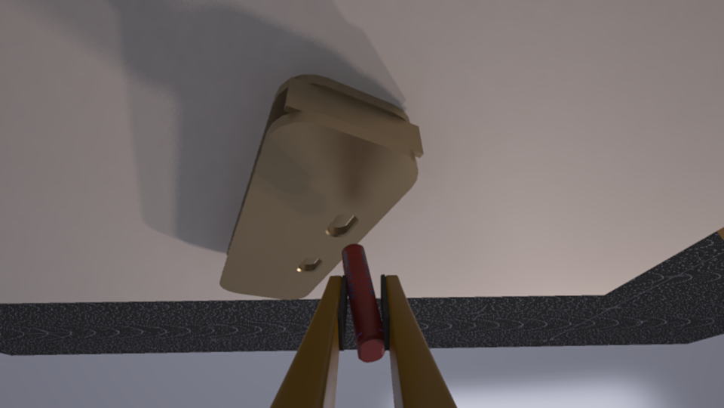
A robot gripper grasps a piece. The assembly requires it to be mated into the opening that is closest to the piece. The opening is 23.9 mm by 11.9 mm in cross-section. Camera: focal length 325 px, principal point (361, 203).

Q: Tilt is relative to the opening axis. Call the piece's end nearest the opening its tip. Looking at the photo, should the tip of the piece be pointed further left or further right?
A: It should be pointed further right.
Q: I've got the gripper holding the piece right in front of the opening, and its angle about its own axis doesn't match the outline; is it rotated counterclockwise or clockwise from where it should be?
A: It's rotated 26° counterclockwise from where it should be.
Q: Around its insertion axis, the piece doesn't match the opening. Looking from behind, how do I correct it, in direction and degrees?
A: Clockwise by 26°
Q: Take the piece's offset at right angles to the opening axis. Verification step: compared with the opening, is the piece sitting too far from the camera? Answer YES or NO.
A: NO
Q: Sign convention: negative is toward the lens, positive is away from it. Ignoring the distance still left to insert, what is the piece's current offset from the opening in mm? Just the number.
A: -2
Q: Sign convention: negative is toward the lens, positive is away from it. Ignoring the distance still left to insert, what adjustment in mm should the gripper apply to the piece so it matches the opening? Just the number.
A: 2
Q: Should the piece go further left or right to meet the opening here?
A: left
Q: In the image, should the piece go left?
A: Yes
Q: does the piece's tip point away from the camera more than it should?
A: yes
